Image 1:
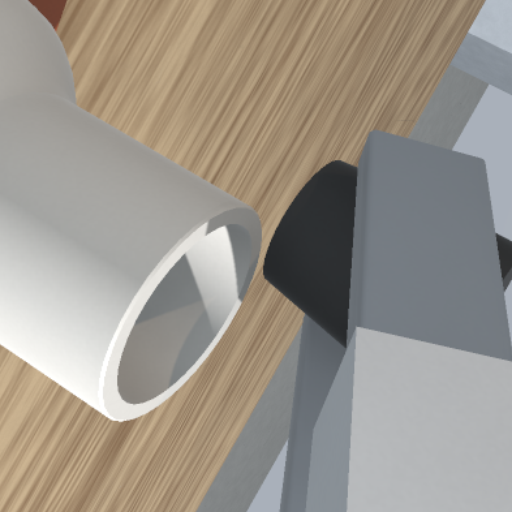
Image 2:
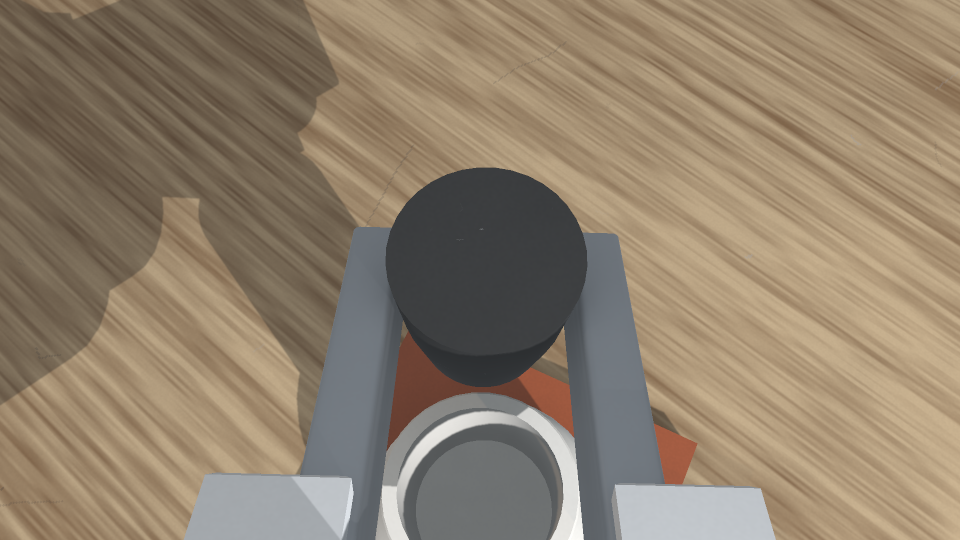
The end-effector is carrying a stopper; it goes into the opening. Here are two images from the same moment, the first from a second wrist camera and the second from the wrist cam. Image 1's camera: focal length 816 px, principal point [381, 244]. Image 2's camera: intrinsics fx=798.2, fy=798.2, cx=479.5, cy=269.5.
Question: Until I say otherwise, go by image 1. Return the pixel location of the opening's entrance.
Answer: [189, 314]
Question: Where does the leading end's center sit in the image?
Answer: [305, 221]
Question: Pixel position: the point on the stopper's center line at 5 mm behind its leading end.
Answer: [327, 235]
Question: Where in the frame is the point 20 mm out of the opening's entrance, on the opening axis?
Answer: [294, 380]
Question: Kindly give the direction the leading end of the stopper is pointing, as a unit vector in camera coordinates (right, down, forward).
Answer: [-0.83, -0.51, 0.20]
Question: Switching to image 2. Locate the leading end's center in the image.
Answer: [482, 324]
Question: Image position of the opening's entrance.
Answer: [479, 490]
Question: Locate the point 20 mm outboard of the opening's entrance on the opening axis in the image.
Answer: [476, 477]
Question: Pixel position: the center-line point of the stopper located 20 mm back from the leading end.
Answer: [484, 292]
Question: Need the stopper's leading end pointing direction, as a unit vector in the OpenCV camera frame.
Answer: [-0.01, 0.36, 0.93]
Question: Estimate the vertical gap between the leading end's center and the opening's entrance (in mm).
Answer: 0.7 mm
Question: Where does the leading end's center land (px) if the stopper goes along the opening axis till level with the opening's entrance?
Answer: [482, 325]
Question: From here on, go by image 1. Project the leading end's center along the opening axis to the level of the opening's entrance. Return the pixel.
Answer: [303, 219]
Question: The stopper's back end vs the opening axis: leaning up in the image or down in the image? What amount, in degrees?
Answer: Down, 1.8°
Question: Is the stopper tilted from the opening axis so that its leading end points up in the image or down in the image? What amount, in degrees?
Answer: Up, 1.8°
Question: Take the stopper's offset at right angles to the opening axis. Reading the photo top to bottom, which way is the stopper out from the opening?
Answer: Toward the top
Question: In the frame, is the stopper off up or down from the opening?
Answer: up
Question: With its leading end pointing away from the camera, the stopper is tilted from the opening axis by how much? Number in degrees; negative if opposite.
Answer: -1.2
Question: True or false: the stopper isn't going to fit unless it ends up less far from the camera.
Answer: True
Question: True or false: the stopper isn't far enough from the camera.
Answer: False
